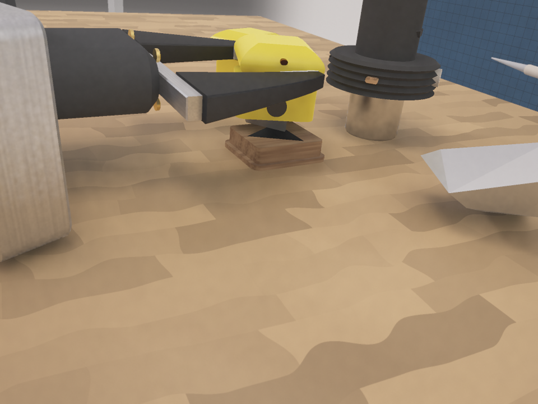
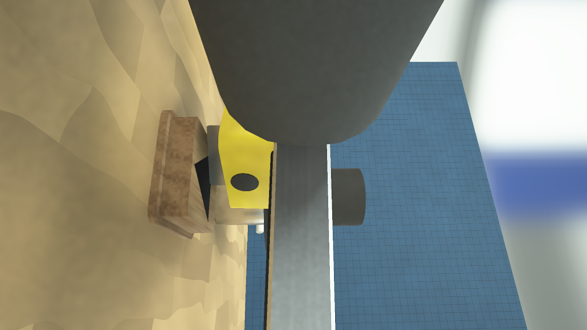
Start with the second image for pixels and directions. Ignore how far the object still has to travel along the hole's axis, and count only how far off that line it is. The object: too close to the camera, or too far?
Too far
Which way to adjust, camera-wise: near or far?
Near.
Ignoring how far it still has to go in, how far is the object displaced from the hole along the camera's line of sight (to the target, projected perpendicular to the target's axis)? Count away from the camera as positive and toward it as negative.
+7 mm
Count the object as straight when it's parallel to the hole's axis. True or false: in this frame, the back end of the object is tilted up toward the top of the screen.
False
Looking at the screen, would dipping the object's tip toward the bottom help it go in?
Yes
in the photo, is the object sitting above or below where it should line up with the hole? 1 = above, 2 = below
1
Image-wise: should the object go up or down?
Down
